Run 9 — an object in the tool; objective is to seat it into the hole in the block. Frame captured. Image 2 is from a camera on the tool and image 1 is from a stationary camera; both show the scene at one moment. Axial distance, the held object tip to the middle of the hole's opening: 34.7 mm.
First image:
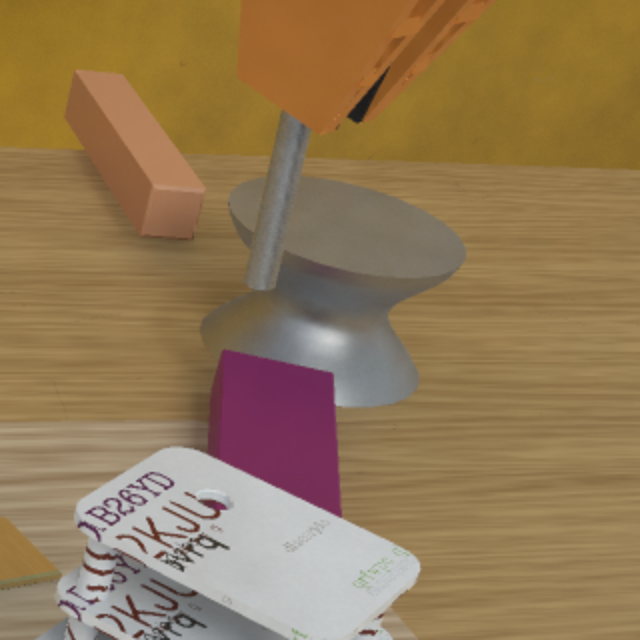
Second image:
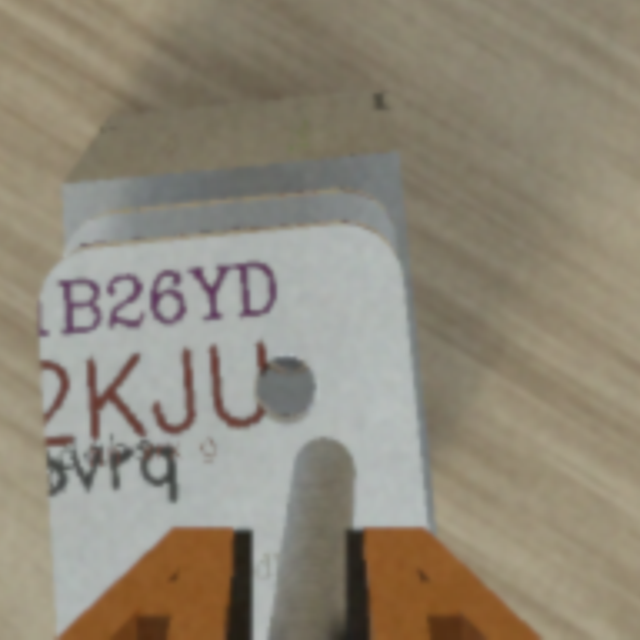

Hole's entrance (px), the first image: [214, 499]
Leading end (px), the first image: [258, 284]
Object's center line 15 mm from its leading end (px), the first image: [279, 192]
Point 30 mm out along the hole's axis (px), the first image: [262, 330]
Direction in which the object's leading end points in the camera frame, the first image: [-0.12, 0.86, 0.50]
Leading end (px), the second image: [324, 470]
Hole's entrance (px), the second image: [286, 388]
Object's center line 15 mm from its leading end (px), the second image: [317, 543]
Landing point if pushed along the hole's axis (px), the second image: [326, 337]
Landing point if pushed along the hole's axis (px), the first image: [205, 480]

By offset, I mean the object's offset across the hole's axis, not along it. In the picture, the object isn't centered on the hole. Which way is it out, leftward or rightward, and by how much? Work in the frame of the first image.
Leftward, 2 mm

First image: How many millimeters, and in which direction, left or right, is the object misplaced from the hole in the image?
2 mm, left

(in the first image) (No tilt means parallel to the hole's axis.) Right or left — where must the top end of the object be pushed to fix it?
It must be pushed to the right.

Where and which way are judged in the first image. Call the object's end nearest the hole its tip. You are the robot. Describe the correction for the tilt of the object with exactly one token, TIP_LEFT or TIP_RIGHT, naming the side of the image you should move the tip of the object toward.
TIP_LEFT

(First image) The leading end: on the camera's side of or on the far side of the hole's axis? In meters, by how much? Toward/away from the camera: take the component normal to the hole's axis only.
Far side, 0.005 m

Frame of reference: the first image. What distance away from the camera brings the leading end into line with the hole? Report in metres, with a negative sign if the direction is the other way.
-0.005

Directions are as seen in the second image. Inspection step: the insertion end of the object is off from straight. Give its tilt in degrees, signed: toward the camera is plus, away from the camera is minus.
-2°

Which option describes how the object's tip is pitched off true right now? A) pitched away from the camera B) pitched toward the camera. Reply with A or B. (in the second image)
A

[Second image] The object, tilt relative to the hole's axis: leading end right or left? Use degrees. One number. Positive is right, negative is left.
2
